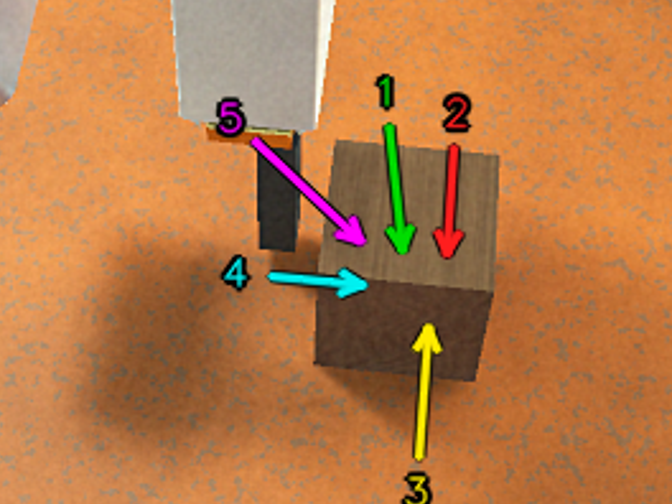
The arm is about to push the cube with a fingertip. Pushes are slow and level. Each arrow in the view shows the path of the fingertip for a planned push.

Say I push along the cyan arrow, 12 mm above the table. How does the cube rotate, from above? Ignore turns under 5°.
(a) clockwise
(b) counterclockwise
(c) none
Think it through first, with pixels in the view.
The push goes from (272, 276) to (362, 284).
In the view, it goes mostly right.
The center of mass is at (405, 261). Projected to the push's height, it's at (402, 286).
The push's line passes through the center of mass.
Pushing right, through the center of mass, slides it with almost no turn.
Answer: c
